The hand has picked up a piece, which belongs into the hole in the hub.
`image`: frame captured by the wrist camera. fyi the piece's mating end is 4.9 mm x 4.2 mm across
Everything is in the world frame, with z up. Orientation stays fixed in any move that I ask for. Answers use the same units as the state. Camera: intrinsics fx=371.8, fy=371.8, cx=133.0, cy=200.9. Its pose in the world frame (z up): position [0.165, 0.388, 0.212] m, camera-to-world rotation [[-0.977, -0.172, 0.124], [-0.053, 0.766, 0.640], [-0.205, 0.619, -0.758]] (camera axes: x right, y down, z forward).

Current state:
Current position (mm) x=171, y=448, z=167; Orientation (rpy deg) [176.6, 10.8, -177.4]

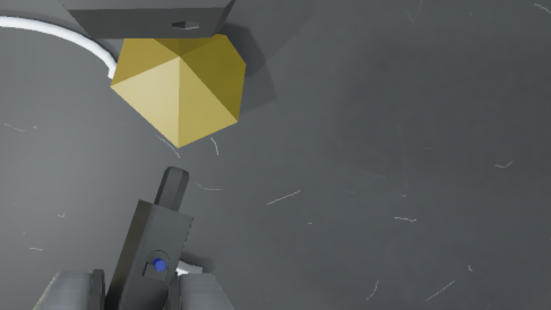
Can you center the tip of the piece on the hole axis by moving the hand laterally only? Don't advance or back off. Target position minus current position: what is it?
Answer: x=0, y=-1, z=2
